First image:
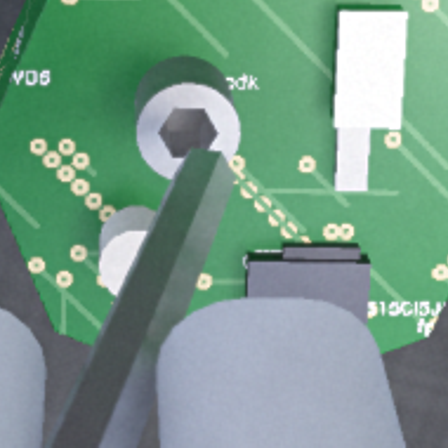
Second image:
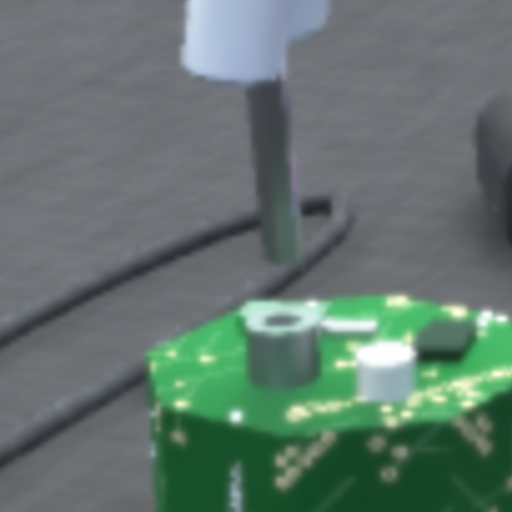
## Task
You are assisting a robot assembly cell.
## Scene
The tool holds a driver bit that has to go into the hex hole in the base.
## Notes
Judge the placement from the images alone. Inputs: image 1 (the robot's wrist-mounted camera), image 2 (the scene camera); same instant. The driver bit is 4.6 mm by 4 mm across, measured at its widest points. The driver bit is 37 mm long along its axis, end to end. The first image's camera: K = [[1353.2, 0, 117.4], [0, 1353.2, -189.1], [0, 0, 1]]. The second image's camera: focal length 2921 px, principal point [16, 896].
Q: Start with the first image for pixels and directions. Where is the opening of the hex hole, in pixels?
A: [188, 133]
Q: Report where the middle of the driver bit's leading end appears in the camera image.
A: [206, 173]
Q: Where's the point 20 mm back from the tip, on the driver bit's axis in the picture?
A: [147, 313]
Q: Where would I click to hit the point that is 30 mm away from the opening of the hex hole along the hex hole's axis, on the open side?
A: [219, 339]
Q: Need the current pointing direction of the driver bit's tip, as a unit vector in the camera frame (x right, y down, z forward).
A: [0.24, -0.17, 0.96]
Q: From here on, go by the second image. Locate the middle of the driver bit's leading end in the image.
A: [283, 257]
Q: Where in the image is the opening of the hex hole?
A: [281, 320]
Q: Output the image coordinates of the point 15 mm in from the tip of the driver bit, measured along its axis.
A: [272, 136]
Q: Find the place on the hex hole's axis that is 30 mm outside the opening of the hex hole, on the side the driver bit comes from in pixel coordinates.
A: [272, 49]
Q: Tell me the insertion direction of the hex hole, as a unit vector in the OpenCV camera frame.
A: [0.08, 0.87, 0.49]
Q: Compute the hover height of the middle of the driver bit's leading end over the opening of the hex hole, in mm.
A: 6.9
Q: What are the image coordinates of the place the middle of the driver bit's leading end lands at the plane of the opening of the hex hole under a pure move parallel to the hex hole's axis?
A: [286, 317]
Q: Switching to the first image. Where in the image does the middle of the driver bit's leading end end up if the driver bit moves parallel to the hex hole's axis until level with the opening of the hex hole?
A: [200, 135]
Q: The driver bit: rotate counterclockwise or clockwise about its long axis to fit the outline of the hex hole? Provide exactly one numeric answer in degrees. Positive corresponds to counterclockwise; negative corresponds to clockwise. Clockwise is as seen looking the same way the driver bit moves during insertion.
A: -1
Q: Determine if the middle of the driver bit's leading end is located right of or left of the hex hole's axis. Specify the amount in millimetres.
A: 0.9 mm right
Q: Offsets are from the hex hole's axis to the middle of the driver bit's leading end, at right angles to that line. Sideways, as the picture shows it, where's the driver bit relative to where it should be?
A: Too far right
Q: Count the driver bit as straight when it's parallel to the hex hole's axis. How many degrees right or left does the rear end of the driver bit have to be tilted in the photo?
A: 14° right.
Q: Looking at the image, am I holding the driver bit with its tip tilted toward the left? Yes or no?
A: No
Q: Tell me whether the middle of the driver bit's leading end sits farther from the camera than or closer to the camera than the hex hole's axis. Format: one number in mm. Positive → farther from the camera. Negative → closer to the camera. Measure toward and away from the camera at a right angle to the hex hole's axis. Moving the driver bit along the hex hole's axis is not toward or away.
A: 0.4
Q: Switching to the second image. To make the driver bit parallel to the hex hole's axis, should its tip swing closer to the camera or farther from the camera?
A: closer
